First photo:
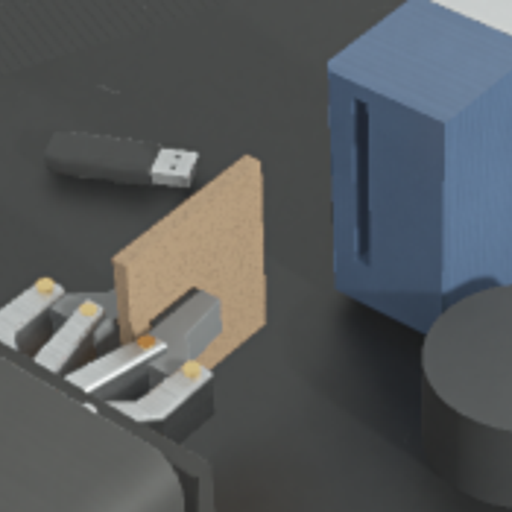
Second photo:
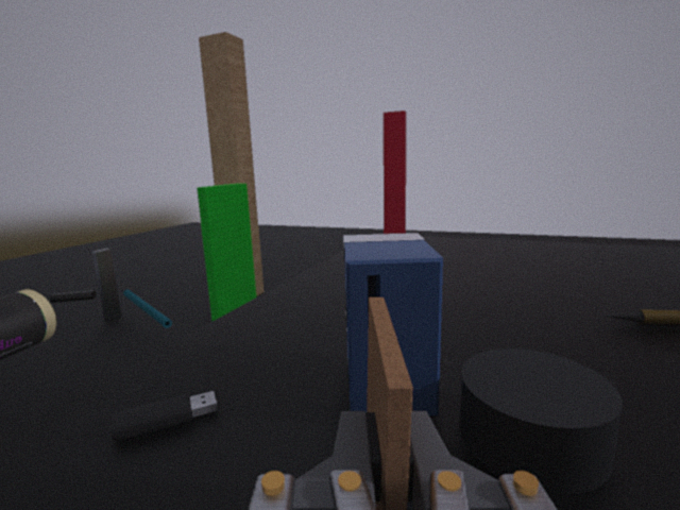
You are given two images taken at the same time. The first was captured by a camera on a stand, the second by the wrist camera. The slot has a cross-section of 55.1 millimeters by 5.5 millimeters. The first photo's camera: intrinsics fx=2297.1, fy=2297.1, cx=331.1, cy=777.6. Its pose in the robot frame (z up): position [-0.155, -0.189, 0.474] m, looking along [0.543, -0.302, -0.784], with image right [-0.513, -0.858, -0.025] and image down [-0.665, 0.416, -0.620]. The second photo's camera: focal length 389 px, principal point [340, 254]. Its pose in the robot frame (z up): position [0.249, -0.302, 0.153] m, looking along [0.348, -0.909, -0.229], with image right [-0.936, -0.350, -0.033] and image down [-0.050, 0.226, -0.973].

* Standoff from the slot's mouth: 0.0404 m
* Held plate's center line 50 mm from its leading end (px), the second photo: [394, 496]
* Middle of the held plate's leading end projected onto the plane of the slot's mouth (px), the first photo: [350, 165]
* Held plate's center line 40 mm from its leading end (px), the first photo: [157, 320]
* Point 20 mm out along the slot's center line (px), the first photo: [315, 222]
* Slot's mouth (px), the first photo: [361, 185]
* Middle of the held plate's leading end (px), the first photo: [256, 241]
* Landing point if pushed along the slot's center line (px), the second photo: [366, 324]
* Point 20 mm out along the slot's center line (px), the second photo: [378, 356]
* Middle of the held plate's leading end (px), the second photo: [374, 373]
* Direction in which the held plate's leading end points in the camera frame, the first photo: [0.62, -0.62, 0.47]
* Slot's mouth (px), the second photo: [374, 334]
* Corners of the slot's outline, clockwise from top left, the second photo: [367, 275], [380, 274], [381, 390], [369, 390]
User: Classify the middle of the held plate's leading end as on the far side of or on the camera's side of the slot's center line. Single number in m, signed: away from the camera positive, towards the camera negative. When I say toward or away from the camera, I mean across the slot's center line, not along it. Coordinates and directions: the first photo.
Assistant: -0.0015
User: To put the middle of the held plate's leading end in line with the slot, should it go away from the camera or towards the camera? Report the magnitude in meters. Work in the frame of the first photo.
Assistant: Away, 0.0015 m
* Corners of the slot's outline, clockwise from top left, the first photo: [351, 96], [367, 103], [370, 268], [354, 261]
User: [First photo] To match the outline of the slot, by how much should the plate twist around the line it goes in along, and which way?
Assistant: Anticlockwise, 1.9°.
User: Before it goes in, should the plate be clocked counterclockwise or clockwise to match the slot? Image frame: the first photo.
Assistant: counterclockwise
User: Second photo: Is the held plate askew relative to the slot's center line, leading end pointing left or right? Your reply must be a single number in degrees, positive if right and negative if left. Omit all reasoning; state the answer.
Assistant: 0.0
